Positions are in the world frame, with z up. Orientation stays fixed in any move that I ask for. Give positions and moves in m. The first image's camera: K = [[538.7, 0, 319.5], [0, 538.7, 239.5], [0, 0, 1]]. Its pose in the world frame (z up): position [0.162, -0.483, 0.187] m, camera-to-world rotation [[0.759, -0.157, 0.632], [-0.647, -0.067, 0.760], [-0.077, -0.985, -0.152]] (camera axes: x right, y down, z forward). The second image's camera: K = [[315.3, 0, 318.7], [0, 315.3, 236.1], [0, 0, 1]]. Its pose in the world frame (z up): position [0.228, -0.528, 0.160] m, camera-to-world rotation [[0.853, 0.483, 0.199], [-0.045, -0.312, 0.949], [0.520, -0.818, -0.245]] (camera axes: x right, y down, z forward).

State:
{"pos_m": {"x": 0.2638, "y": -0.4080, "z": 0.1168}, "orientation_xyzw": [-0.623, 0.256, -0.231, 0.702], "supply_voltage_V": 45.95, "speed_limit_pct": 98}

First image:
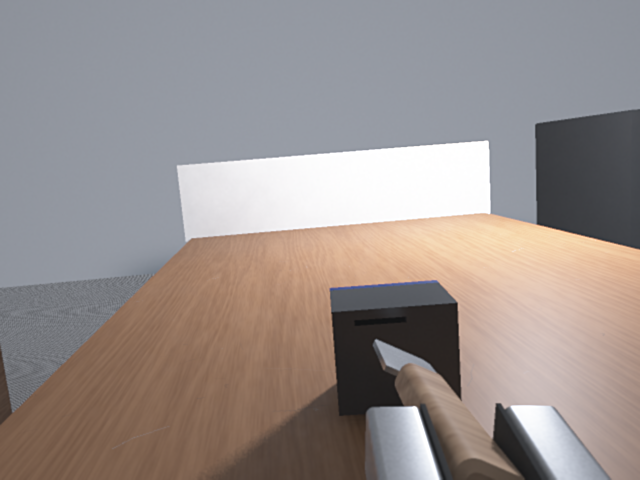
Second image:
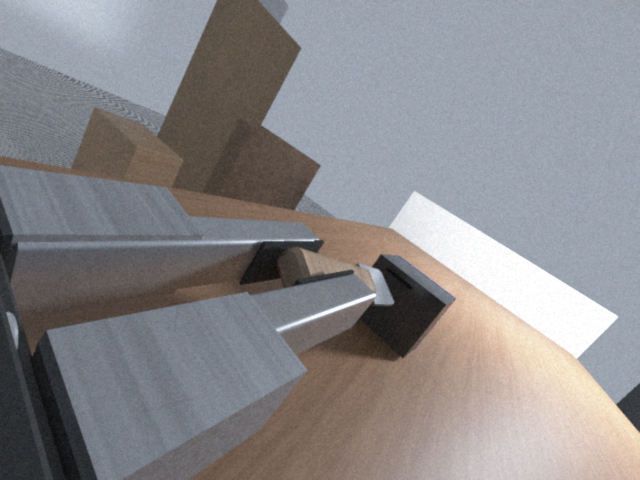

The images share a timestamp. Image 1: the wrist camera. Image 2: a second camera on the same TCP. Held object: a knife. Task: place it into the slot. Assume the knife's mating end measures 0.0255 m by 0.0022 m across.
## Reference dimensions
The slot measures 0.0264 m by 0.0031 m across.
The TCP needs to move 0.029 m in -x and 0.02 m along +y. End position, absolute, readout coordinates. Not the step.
{"x": 0.2348, "y": -0.3880, "z": 0.1168}
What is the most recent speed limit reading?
98%
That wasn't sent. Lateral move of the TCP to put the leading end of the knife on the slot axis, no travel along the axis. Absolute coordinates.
{"x": 0.2606, "y": -0.4053, "z": 0.1202}
